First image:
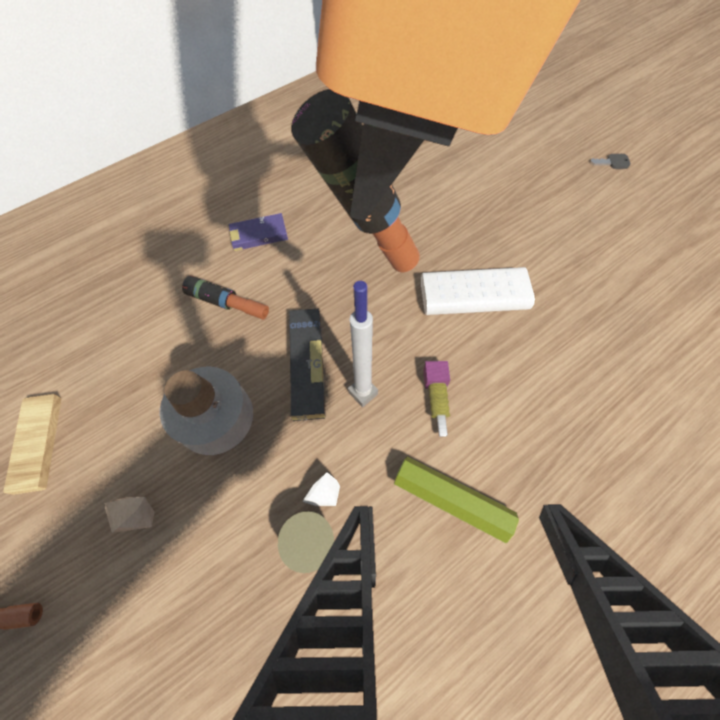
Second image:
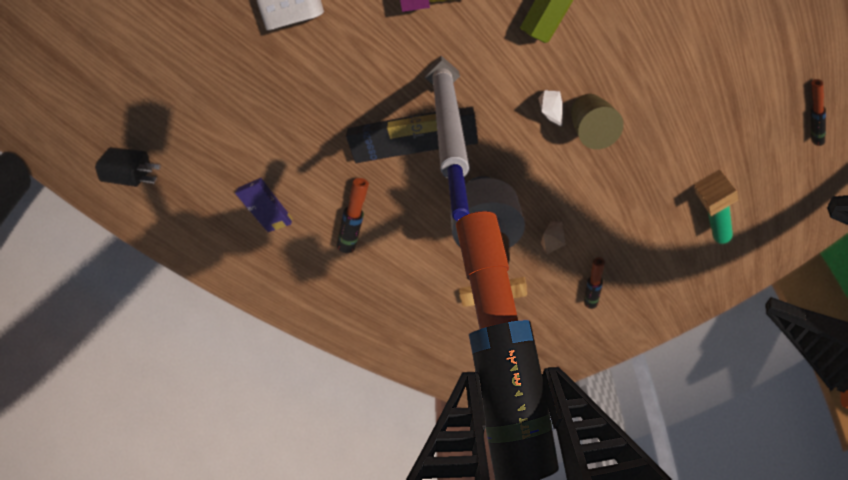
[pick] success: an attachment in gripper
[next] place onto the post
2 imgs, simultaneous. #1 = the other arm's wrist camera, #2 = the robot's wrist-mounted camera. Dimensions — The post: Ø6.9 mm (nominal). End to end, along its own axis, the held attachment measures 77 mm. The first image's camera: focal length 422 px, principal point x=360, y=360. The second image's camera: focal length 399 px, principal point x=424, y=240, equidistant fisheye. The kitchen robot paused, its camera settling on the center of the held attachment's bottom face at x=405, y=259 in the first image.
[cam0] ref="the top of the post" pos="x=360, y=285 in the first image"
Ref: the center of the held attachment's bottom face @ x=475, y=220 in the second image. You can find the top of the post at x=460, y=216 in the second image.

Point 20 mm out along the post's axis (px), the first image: x=359, y=258
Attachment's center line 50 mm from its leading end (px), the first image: x=359, y=182
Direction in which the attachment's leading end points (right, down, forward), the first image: [0.39, 0.29, 0.87]
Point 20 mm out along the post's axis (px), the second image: x=465, y=254
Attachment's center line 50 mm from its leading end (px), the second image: x=510, y=382
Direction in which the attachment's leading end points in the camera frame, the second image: [-0.16, -0.91, 0.37]
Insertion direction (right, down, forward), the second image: [-0.02, -0.72, 0.69]
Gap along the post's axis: 24 mm
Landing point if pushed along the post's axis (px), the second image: x=468, y=174
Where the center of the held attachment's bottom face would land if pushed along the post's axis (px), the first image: x=401, y=291

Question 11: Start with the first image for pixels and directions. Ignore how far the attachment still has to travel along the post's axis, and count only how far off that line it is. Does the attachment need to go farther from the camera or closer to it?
Farther from the camera, by 2 mm.

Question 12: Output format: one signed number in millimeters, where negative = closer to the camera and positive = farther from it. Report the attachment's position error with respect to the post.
-2

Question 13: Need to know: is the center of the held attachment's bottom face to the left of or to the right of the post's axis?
Right

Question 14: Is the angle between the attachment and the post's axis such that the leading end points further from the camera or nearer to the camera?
Further

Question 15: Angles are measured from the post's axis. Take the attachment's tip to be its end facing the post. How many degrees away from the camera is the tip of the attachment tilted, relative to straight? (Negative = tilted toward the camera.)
8°

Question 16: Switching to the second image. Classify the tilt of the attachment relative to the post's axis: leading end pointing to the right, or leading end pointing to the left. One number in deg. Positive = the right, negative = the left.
-4

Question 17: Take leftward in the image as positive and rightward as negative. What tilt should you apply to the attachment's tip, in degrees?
-4°

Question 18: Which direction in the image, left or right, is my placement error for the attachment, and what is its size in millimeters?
Right, 5 mm

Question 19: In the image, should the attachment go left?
Yes

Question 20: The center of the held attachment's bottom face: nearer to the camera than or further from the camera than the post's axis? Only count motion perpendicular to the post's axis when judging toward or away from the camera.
Nearer

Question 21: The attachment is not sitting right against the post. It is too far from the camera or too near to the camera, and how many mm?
Too near to the camera, by 19 mm.
